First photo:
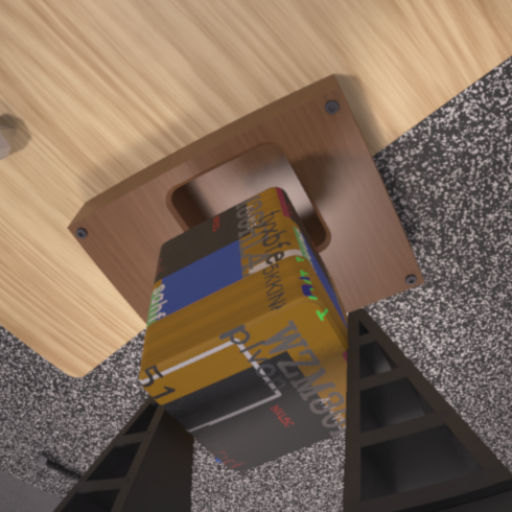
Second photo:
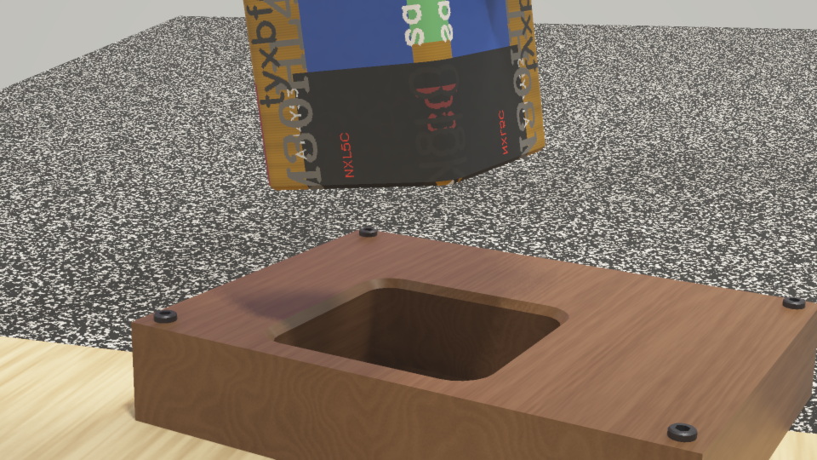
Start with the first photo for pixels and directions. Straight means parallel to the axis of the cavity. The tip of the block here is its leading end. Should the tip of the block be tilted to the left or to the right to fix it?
The tip should be tilted to the right.

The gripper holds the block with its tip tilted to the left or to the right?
The tip is tilted to the left.

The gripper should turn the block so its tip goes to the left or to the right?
So the tip goes to the right.

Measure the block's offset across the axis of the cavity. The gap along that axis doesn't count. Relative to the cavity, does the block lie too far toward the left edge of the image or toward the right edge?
It lies too far toward the right edge.

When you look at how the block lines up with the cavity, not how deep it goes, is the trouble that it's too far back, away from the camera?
No

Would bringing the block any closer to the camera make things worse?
Yes

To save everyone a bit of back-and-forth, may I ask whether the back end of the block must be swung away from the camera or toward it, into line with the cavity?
Away

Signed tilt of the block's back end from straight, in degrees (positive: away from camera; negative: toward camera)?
-5.2°
